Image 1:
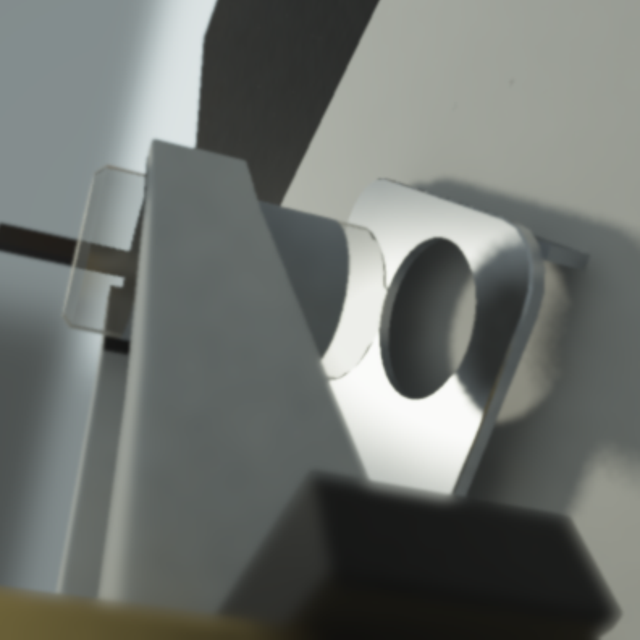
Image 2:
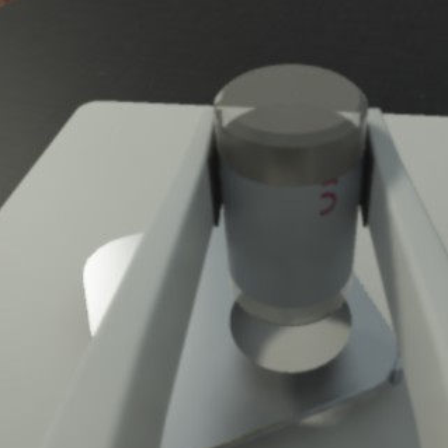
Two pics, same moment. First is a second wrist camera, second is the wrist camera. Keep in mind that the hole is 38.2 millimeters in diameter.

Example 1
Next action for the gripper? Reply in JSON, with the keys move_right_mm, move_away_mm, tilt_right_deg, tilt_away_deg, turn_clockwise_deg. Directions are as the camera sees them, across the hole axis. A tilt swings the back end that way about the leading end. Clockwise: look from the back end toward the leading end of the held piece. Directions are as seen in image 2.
{"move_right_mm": 0.0, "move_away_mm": 0.8, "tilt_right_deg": 0, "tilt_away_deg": 0, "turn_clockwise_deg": 0}

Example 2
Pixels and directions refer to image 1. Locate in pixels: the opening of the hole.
(421, 317)

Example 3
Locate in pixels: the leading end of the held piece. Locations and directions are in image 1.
(350, 303)

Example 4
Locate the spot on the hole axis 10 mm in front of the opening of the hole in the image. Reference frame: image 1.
(381, 308)

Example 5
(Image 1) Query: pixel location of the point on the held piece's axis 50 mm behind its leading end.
(134, 256)

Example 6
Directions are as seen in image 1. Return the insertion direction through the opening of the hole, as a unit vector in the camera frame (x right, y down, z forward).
[0.96, 0.22, 0.15]

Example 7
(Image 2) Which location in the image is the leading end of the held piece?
(290, 280)

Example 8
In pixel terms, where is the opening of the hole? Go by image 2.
(290, 317)

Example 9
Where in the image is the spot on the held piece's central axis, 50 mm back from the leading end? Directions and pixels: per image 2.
(290, 139)

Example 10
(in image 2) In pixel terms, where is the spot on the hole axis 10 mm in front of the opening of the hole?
(290, 296)

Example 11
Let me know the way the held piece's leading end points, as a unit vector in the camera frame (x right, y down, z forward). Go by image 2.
[0.00, 0.81, 0.59]

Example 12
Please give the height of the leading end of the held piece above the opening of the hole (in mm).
17.9 mm

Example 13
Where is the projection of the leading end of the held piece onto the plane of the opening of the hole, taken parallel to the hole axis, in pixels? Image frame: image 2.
(290, 319)

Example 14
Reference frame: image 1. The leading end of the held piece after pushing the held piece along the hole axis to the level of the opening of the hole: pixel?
(422, 319)
